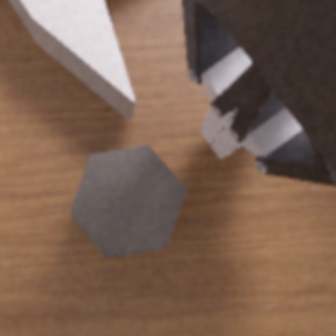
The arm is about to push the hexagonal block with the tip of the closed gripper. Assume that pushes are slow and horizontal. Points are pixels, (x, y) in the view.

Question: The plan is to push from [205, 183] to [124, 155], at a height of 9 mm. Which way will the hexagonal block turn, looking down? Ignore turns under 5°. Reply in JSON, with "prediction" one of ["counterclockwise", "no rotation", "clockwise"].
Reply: {"prediction": "counterclockwise"}
